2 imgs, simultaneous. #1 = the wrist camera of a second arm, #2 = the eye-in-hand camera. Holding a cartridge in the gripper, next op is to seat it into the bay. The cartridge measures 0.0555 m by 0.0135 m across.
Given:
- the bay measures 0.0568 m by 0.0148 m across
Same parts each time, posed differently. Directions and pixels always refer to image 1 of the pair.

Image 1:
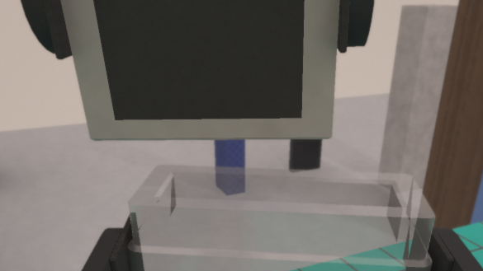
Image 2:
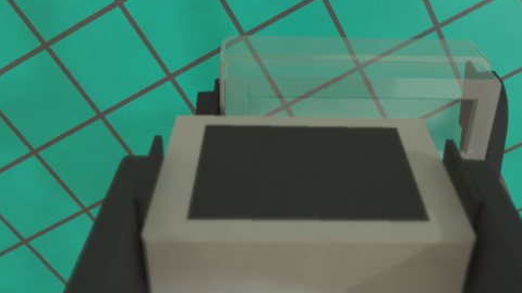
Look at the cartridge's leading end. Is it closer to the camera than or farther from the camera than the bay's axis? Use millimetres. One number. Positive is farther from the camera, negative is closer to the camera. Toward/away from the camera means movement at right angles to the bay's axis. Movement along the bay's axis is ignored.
4.2

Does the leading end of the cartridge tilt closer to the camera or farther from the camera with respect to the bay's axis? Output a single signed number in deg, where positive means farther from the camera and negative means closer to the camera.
1.0

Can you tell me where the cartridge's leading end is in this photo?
[212, 131]

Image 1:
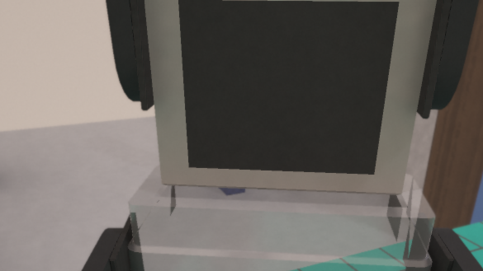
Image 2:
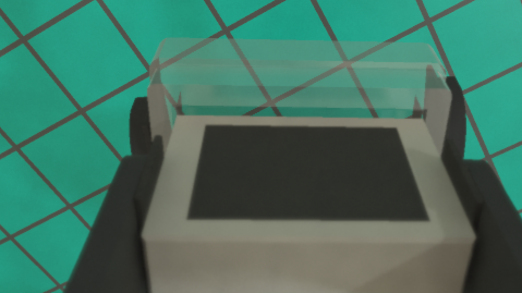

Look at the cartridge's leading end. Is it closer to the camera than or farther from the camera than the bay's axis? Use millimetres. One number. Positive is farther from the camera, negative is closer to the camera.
0.3

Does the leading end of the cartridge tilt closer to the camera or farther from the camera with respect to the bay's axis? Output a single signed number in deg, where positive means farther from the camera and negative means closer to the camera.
0.0

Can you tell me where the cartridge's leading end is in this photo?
[280, 180]

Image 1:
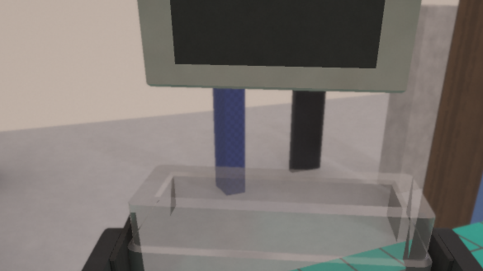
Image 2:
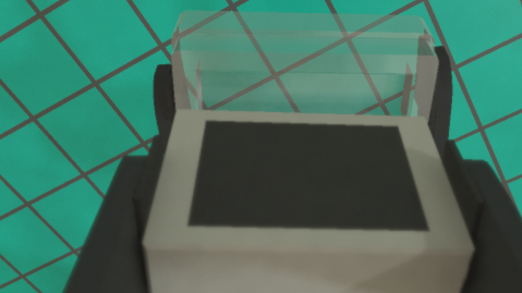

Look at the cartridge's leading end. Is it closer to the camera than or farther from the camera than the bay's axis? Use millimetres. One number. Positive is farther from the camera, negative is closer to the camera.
3.2

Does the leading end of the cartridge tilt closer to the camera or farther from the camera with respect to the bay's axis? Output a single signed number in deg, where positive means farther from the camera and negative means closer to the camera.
2.1

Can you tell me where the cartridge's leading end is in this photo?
[274, 83]

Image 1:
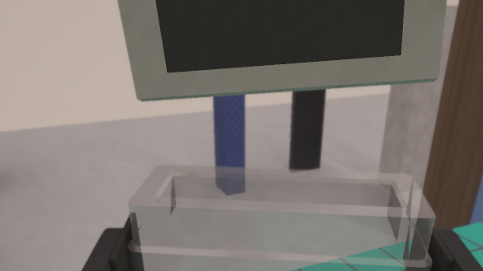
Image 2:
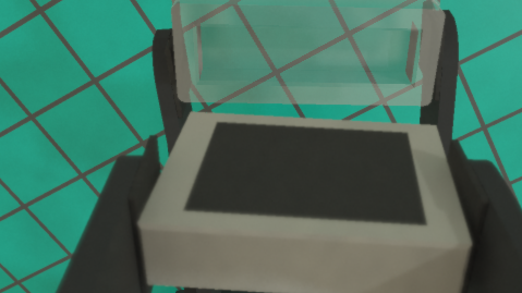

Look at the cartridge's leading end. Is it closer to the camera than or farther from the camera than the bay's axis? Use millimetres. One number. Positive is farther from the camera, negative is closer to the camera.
-10.9

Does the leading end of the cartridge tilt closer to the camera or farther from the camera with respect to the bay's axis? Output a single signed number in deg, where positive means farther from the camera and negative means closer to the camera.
-0.4

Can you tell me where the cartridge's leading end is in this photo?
[283, 85]

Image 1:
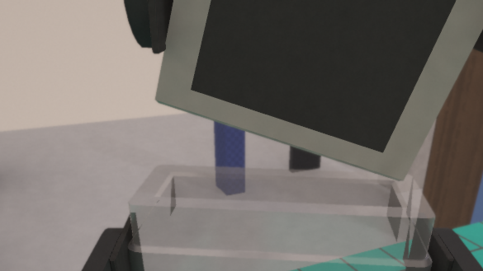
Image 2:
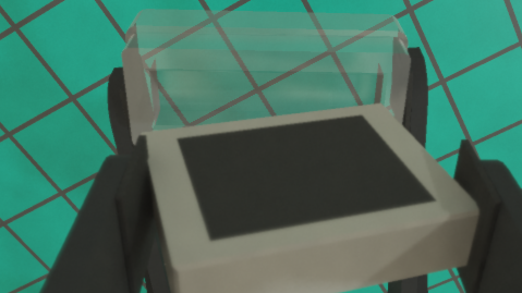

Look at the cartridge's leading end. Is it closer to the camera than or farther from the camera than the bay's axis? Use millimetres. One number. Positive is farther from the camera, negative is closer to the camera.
-3.1

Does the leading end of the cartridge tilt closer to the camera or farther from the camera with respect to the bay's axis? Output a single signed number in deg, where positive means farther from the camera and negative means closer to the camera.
1.9

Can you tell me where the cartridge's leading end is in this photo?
[281, 133]

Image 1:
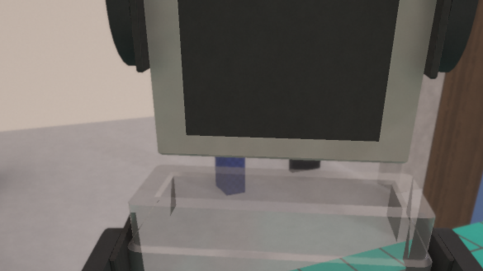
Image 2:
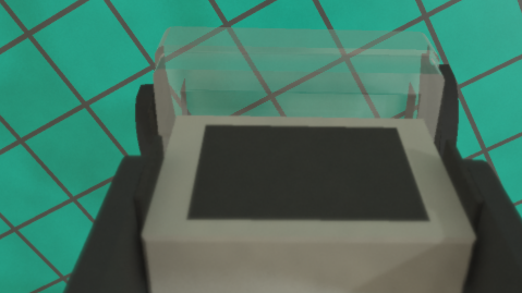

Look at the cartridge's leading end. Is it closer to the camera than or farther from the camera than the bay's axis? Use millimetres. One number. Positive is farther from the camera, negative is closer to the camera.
0.0

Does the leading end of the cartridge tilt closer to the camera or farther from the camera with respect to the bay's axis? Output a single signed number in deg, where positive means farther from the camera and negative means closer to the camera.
0.0

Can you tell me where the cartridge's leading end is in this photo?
[281, 150]
